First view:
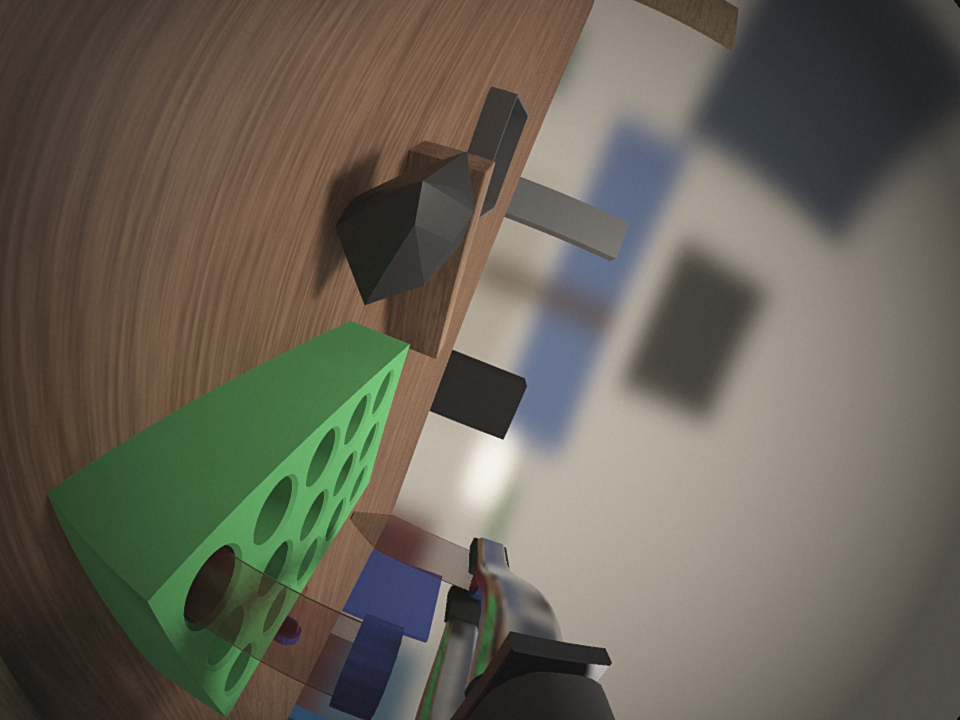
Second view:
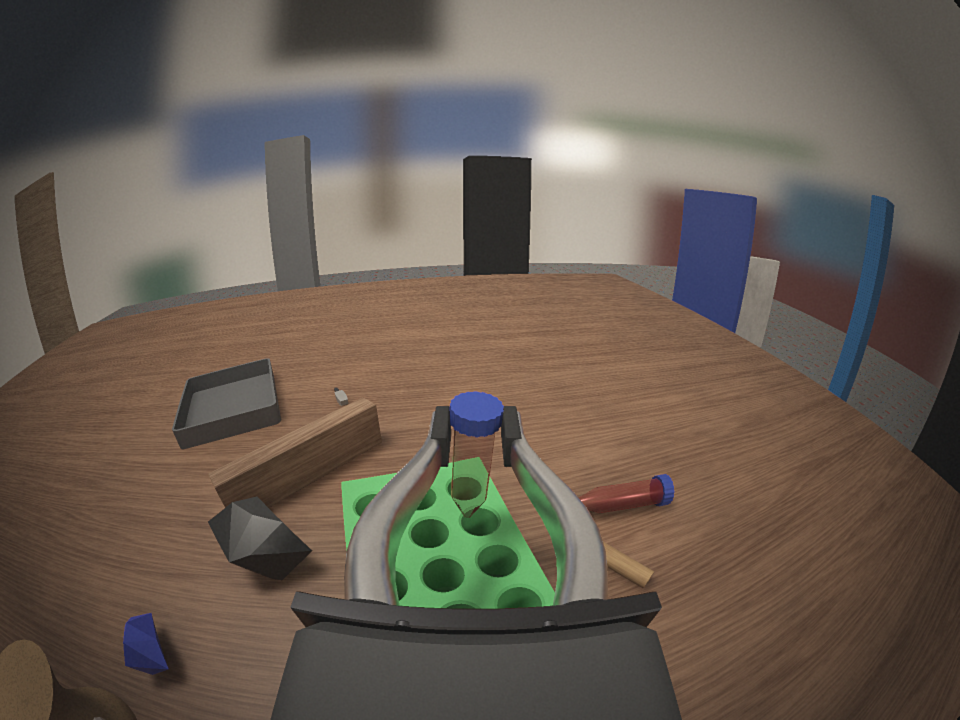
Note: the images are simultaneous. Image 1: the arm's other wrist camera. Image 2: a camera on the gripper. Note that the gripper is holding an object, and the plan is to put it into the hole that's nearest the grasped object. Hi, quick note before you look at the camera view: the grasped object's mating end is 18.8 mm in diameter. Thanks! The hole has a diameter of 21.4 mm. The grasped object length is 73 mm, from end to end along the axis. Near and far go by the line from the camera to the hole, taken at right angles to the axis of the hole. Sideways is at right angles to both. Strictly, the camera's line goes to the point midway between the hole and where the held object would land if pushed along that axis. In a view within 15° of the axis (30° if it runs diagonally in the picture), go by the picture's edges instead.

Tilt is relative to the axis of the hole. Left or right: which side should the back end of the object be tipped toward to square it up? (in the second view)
Left
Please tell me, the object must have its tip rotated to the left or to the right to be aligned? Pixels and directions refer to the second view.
To the right.
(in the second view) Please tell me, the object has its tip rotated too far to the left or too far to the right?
Too far to the left.
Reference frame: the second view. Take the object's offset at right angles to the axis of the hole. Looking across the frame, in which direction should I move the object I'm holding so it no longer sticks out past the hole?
To the right.
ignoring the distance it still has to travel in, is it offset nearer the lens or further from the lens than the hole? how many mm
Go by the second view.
nearer the lens, 2.0 mm
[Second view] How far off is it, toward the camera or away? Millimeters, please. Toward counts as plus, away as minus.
+2.0 mm
